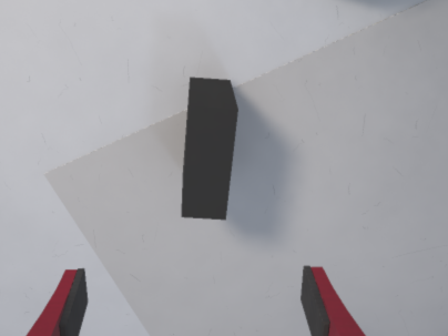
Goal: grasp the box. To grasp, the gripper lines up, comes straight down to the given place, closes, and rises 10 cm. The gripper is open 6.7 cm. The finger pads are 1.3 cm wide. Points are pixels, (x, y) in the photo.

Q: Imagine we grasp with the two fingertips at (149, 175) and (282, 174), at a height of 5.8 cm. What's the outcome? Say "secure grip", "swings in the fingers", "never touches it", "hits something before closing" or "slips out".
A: never touches it
